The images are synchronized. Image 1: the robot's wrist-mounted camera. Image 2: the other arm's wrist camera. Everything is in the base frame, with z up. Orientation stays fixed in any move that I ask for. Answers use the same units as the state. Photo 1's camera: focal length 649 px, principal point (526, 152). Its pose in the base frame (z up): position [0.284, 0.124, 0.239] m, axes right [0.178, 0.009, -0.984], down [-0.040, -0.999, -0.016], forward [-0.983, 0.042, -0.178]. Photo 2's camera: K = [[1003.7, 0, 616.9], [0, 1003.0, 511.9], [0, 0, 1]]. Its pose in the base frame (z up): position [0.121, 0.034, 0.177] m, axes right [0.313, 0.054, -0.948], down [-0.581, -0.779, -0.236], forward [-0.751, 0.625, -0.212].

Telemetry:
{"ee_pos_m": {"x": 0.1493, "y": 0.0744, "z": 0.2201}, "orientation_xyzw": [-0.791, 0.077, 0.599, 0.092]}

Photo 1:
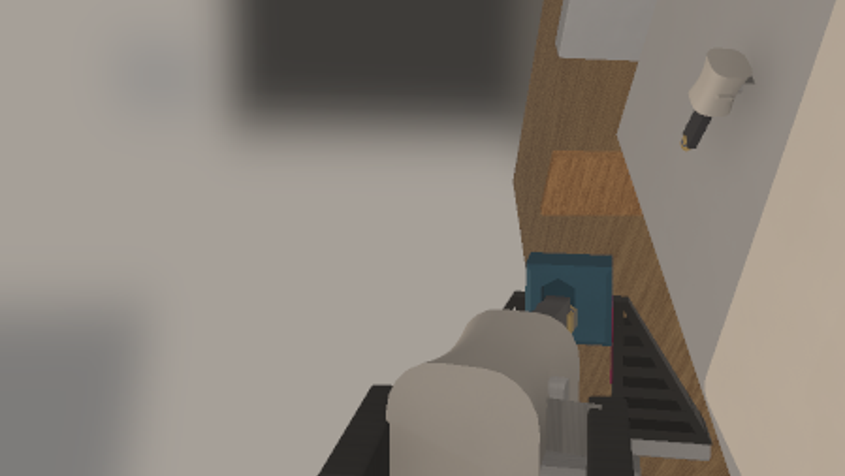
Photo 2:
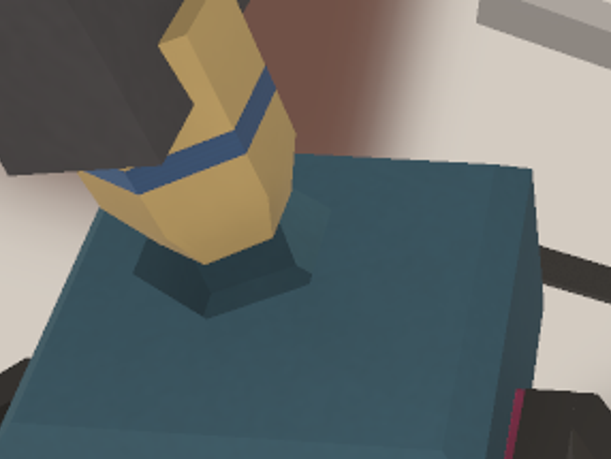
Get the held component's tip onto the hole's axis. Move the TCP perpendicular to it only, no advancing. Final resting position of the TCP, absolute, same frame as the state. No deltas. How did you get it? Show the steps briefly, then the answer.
Now at {"x": 0.1493, "y": 0.0744, "z": 0.2201}
Move by {"x": -0.0001, "y": 0.0034, "z": 0.0023}
x: 0.1493 - 0.0001 = 0.1492
y: 0.0744 + 0.0034 = 0.0778
z: 0.2201 + 0.0023 = 0.2224
So: {"x": 0.1492, "y": 0.0778, "z": 0.2224}
